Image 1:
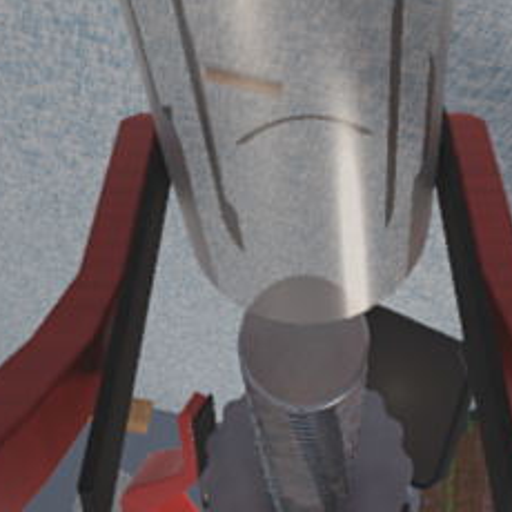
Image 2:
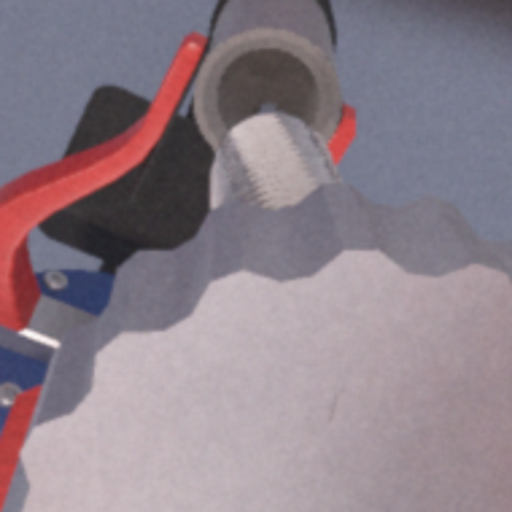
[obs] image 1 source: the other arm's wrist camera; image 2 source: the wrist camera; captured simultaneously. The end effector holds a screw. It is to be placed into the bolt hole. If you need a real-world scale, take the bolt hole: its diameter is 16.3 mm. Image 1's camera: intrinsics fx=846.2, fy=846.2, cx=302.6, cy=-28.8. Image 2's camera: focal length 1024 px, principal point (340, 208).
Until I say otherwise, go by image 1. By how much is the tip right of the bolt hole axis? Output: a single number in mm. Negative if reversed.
-2.0
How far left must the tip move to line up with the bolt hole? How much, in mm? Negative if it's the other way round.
-2.0
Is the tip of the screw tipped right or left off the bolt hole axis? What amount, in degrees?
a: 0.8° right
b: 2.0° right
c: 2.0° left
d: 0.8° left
b
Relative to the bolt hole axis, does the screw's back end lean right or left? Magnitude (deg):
2.0° left
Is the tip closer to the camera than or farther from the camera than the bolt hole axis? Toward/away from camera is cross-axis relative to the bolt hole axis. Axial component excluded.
Closer
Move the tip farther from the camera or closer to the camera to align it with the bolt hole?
Farther
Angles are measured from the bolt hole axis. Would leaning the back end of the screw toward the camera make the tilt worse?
No
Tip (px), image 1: (303, 337)
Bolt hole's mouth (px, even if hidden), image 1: (308, 202)
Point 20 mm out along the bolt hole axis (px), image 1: (316, 296)
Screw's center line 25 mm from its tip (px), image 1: (304, 399)
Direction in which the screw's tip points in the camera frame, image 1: [-0.01, -0.66, -0.75]
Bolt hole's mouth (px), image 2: (268, 102)
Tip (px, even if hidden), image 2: (272, 169)
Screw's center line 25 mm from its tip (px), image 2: (284, 231)
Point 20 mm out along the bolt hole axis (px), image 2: (265, 138)
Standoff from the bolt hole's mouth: 27.7 mm
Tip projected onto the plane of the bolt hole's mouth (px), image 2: (274, 114)
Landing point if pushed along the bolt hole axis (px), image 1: (288, 215)
